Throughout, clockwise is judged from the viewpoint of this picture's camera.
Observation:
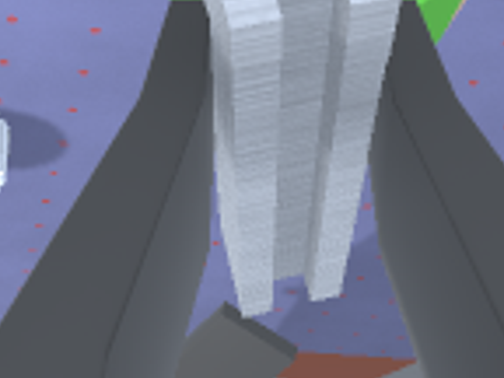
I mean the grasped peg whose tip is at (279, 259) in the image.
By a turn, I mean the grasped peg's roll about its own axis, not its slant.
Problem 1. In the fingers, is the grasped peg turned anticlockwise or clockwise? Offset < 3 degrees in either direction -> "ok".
Anticlockwise
